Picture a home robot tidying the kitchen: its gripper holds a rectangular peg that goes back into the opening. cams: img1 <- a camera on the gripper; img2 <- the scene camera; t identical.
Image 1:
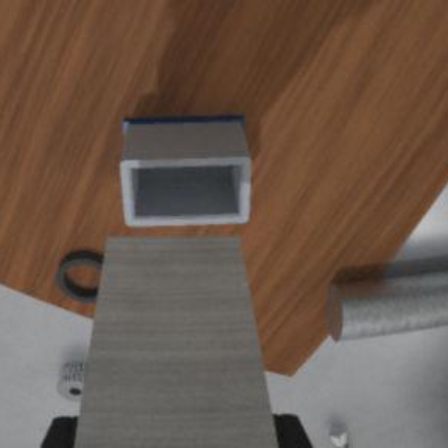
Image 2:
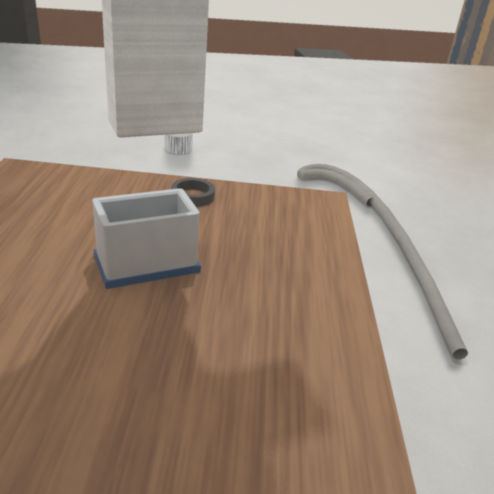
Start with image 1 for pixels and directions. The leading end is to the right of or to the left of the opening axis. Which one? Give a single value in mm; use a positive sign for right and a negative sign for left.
-5.0

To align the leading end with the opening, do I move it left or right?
Right

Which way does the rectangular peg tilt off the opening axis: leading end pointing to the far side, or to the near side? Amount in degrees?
Far side, 1°
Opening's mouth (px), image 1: (186, 193)
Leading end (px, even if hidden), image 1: (173, 260)
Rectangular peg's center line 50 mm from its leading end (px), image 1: (175, 388)
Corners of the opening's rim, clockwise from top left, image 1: (130, 169), (240, 166), (239, 215), (134, 218)
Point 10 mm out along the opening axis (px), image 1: (187, 208)
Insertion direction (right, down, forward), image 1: [-0.02, -0.36, 0.93]
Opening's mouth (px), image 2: (145, 205)
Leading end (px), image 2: (155, 127)
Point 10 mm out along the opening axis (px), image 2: (145, 187)
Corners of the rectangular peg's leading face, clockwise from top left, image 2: (111, 122), (187, 118), (199, 132), (119, 137)
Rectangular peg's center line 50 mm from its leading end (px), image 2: (154, 10)
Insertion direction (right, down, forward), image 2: [-0.09, 0.84, 0.54]
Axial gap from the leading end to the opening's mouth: 40.4 mm
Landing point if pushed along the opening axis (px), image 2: (155, 205)
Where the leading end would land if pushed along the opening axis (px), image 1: (172, 192)

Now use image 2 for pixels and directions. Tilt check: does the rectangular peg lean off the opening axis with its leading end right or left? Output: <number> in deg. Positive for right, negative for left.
0
